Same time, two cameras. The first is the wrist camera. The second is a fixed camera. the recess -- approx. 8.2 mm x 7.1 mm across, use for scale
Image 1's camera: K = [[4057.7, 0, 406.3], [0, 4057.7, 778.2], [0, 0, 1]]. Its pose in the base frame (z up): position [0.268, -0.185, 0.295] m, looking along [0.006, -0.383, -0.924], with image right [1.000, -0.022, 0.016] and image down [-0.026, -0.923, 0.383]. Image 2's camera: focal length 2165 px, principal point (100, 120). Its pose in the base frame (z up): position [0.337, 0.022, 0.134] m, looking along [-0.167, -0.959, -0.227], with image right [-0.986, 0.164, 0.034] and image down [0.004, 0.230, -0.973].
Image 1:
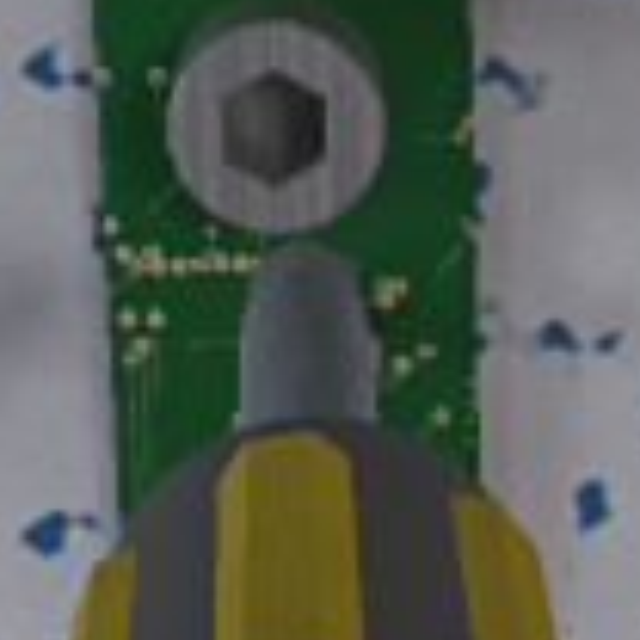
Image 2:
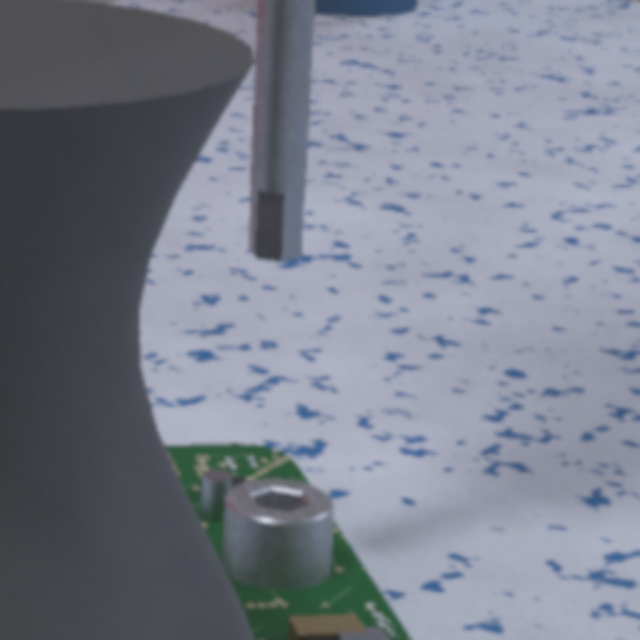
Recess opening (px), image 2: (279, 499)
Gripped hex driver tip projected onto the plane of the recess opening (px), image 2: (261, 493)
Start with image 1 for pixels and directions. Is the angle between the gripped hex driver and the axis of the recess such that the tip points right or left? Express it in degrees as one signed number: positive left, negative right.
1
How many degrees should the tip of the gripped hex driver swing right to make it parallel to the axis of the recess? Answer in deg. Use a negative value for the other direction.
1
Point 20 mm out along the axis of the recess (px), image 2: (287, 363)
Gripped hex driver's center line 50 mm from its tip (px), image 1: (313, 521)
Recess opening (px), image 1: (276, 129)
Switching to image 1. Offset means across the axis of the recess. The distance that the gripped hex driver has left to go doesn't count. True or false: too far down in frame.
True
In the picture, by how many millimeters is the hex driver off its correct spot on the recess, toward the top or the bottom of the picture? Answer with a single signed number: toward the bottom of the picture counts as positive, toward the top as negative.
+2 mm
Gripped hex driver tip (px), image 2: (274, 254)
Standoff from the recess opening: 35 mm
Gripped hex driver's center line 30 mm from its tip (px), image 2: (284, 41)
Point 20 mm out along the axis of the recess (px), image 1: (272, 201)
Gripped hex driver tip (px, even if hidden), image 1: (303, 294)
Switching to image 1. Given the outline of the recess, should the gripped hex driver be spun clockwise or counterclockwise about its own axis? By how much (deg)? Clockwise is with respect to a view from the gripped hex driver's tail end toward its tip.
0°
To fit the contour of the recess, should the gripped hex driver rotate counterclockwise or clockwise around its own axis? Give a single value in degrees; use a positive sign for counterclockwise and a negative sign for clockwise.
0
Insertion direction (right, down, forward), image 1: [-0.02, -0.38, 0.92]
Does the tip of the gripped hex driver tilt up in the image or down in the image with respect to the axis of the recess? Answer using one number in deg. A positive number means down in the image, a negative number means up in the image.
2
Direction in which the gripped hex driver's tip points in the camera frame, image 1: [-0.03, -0.34, 0.94]
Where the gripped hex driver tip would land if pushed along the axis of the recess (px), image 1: (307, 158)
